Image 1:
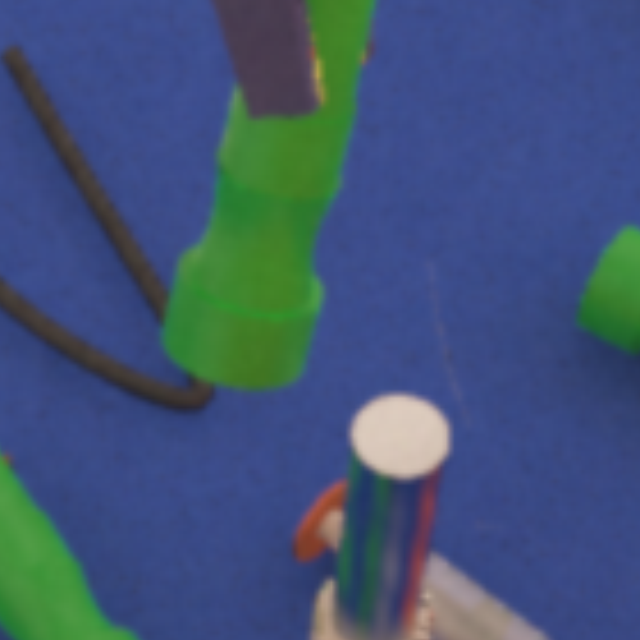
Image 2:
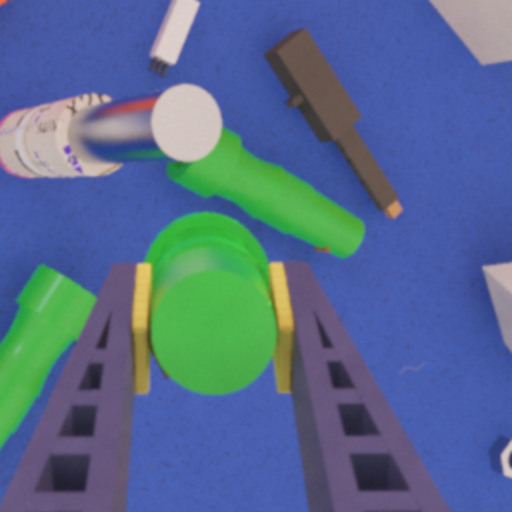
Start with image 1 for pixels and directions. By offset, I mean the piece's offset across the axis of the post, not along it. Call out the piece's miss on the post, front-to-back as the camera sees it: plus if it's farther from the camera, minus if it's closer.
+10 mm
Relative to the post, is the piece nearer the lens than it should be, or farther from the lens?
Farther
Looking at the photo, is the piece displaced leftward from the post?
Yes
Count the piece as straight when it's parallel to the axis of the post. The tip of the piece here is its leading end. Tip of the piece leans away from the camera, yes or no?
No
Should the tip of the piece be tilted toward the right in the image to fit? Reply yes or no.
yes
